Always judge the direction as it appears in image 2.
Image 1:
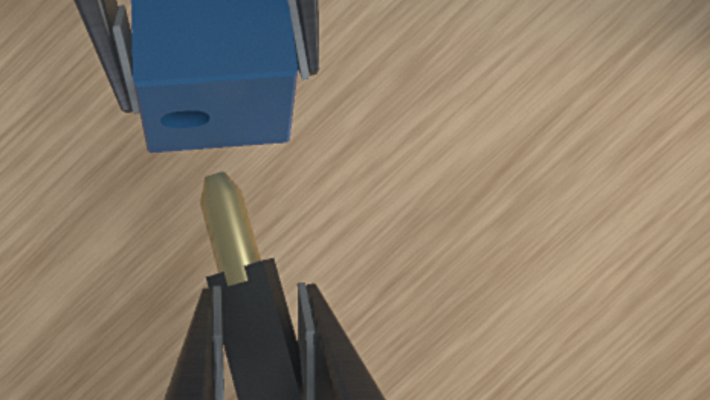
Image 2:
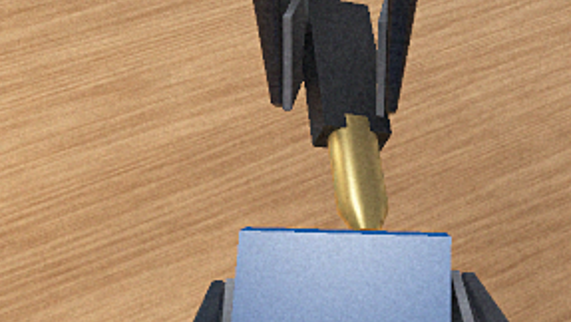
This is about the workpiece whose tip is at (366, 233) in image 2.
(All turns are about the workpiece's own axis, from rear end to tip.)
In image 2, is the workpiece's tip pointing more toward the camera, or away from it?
toward
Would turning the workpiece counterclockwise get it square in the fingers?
yes
